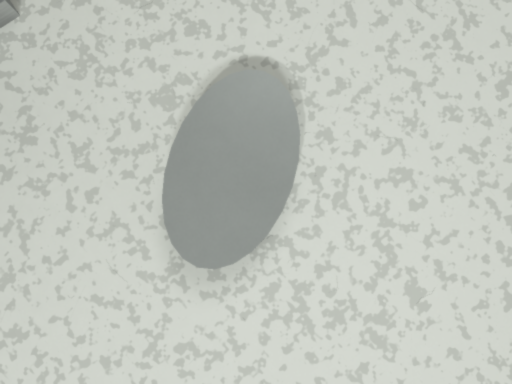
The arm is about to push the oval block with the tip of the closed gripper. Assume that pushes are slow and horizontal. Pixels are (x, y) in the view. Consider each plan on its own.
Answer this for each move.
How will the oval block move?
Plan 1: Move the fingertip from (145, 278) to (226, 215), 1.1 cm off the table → It slides, and turns counterclockwise by about 20° (seen from above).
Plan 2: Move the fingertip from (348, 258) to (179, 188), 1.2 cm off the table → It slides, and turns clockwise by about 50° (seen from above).
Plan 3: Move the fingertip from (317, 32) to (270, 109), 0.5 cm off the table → It slides along with almost no turn.
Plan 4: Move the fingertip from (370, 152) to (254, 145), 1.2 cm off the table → It slides, and turns counterclockwise by about 25° (seen from above).
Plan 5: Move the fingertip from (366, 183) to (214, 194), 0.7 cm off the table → It slides, and turns clockwise by about 35° (seen from above).
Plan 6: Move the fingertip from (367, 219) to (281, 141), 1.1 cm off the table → It slides, and turns counterclockwise by about 30° (seen from above).
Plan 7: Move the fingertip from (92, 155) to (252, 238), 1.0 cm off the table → It slides, and turns counterclockwise by about 50° (seen from above).
